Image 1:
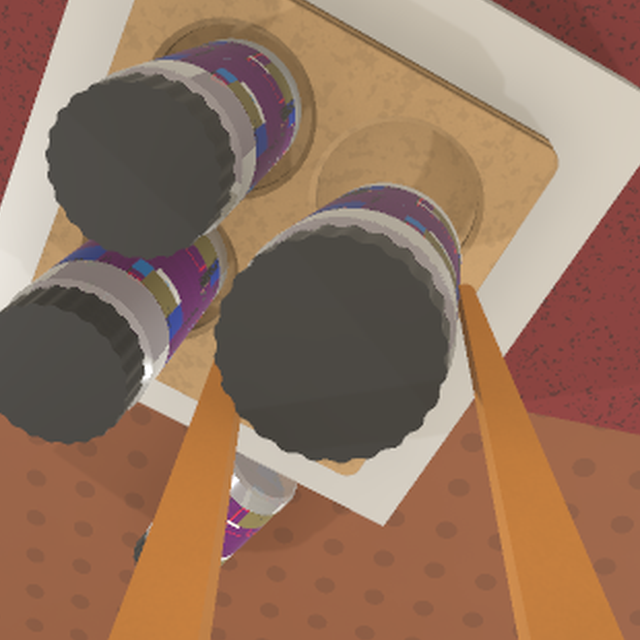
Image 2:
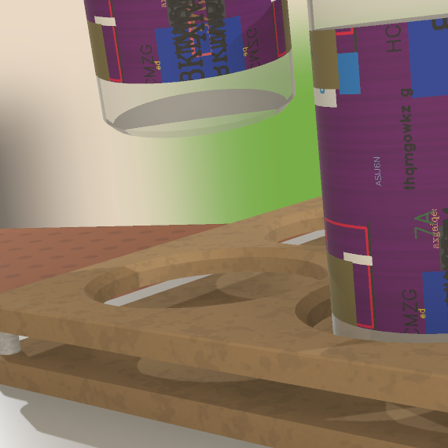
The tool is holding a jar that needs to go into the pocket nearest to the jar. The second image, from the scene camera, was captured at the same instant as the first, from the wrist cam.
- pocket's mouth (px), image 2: [209, 274]
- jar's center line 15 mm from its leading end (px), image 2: [191, 43]
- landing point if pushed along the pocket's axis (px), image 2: [216, 269]
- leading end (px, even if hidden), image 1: [384, 258]
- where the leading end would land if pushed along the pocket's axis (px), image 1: [394, 221]
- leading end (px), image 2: [199, 111]

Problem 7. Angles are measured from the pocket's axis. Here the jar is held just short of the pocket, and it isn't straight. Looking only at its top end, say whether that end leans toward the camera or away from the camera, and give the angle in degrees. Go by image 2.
Toward the camera, 10°
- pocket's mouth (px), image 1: [395, 204]
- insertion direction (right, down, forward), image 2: [0.11, 0.97, 0.24]
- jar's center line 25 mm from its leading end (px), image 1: [374, 275]
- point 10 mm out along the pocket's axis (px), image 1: [392, 213]

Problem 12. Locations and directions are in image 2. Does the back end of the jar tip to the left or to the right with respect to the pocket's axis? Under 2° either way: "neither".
neither
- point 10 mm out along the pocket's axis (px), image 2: [204, 231]

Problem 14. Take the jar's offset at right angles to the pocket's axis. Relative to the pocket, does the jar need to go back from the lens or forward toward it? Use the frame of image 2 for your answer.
Forward toward the lens, 5.2 mm.
